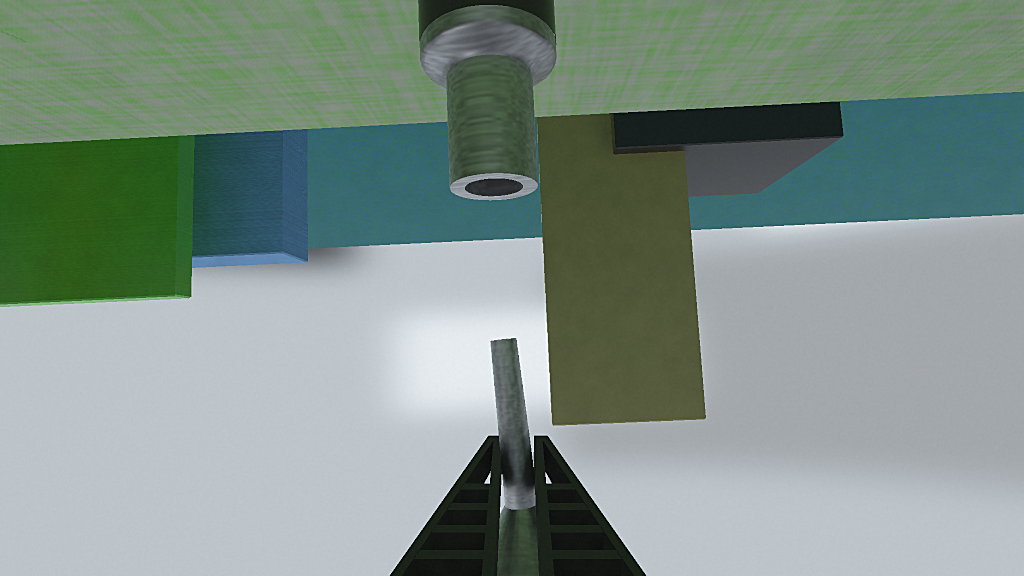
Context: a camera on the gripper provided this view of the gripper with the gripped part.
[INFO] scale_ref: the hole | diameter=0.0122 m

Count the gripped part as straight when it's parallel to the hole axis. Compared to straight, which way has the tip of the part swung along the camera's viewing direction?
Toward the camera
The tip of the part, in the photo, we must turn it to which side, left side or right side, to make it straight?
right
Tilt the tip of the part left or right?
Right
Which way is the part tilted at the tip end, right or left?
Left
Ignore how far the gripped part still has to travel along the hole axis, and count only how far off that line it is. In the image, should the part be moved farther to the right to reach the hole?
No
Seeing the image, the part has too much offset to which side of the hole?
The right
